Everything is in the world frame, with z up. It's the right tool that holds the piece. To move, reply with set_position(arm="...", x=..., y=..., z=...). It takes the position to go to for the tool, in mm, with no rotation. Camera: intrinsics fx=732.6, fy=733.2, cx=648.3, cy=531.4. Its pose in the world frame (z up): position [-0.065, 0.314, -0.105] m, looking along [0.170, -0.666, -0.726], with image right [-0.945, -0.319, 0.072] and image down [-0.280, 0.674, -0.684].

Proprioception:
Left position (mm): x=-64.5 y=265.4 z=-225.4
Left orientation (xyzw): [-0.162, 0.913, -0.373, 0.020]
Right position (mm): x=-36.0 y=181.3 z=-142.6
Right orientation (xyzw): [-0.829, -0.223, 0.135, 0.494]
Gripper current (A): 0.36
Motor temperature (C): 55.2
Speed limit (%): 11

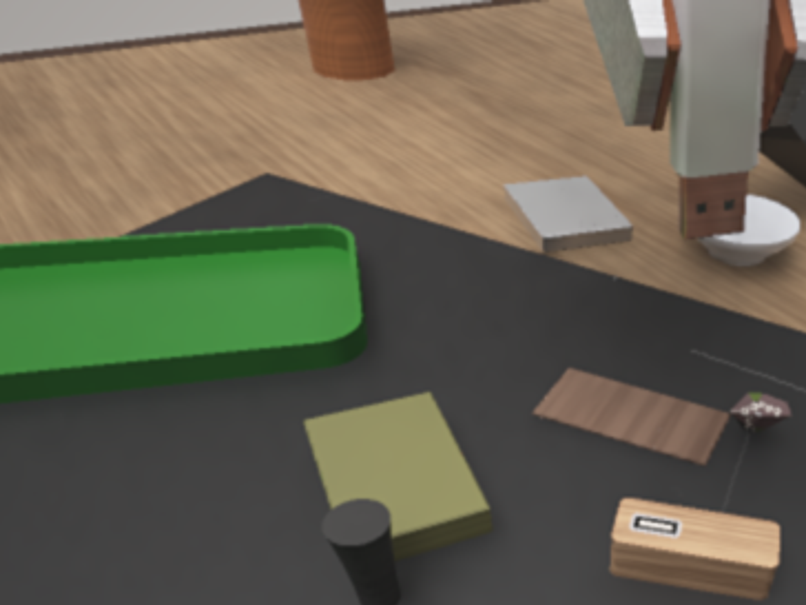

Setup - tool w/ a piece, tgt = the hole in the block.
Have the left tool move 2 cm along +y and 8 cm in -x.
set_position(arm="left", x=-144.5, y=285.4, z=-225.4)
